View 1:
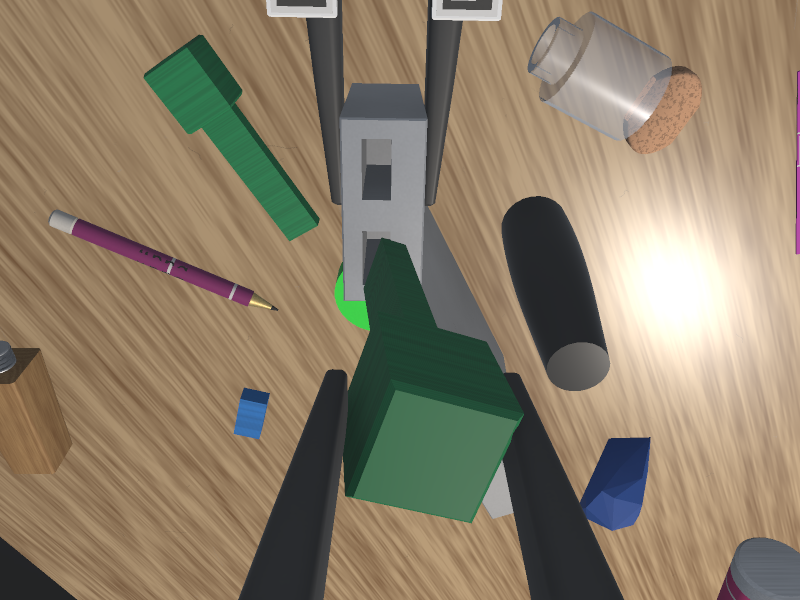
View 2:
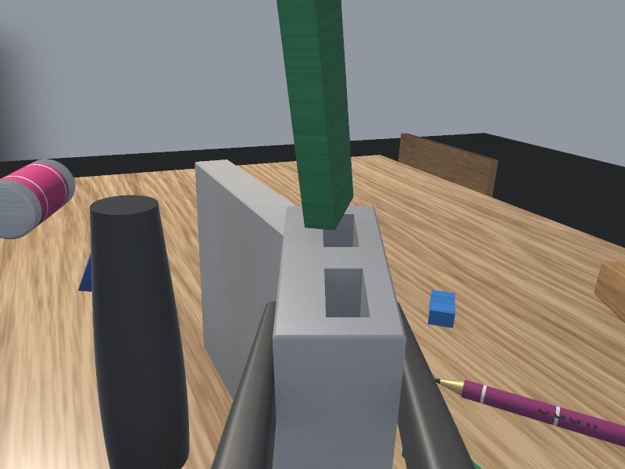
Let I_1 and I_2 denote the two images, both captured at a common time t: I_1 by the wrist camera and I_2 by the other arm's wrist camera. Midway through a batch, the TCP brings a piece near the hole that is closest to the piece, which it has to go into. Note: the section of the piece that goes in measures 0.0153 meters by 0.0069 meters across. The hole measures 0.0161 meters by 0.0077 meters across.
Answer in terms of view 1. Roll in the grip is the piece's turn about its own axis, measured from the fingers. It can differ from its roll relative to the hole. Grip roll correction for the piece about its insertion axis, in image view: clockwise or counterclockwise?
counterclockwise
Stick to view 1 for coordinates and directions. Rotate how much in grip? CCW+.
+19°
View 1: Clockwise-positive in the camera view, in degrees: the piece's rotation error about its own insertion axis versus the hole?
19°
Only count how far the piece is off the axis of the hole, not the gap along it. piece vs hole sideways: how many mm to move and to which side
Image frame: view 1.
2.3 mm, left
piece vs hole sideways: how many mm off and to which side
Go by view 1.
2.3 mm, right
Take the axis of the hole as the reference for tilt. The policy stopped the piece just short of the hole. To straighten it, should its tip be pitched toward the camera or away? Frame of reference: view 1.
Its tip should be pitched toward the camera.
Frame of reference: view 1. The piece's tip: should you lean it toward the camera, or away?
toward
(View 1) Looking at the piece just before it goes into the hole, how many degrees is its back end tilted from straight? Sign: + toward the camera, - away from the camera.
+4°
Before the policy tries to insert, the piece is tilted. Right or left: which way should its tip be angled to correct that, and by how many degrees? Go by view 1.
Right, 5 degrees
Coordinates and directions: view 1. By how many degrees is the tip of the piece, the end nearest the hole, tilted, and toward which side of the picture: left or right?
5° to the left
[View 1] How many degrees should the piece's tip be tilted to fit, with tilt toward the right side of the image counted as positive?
5°
